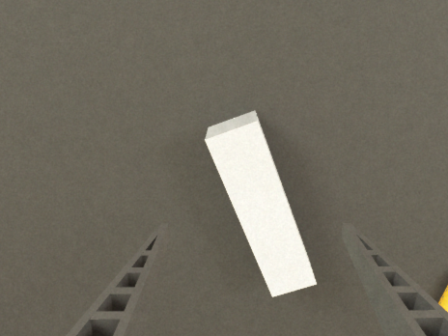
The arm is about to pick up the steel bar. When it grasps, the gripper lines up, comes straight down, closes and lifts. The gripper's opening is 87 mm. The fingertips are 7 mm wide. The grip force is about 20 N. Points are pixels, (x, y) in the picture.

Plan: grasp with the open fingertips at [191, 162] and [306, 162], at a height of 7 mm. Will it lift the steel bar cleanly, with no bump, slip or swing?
No.
